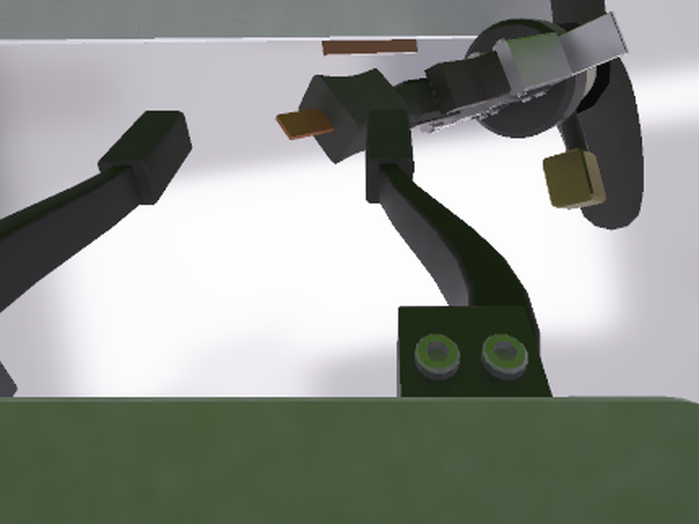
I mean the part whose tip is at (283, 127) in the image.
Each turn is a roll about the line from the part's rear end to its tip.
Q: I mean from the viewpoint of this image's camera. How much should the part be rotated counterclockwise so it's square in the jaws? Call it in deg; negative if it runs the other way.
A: -25

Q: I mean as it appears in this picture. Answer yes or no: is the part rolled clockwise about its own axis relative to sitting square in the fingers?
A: No

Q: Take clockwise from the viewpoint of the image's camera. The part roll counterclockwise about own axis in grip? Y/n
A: Yes

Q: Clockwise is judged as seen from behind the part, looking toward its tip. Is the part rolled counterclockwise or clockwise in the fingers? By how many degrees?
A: 25° clockwise
